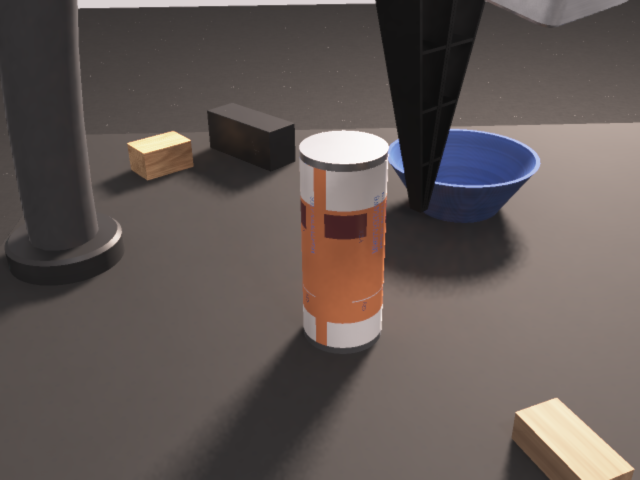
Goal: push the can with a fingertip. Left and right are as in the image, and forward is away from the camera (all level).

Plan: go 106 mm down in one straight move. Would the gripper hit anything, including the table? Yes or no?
No
